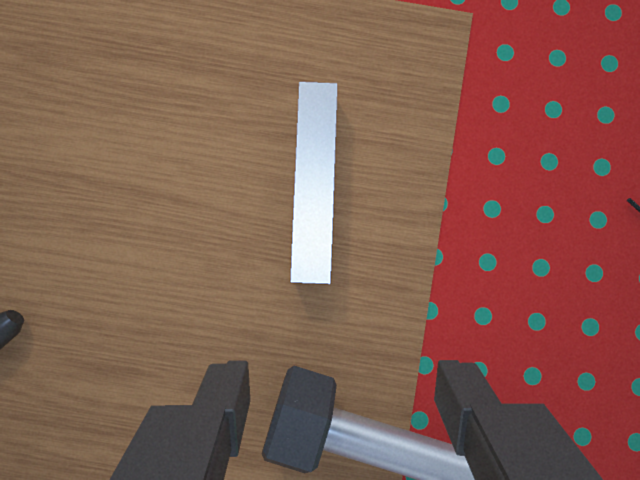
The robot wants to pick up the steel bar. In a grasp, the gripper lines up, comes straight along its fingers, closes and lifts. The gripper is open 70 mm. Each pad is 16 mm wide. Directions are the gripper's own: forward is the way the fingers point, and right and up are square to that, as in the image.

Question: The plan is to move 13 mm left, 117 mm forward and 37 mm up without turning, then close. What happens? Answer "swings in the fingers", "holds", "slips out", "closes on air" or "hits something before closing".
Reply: holds

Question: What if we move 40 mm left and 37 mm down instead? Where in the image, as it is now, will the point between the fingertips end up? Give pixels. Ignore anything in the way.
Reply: (241, 459)

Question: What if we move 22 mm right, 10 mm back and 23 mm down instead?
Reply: (403, 450)

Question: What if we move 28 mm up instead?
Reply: (344, 314)
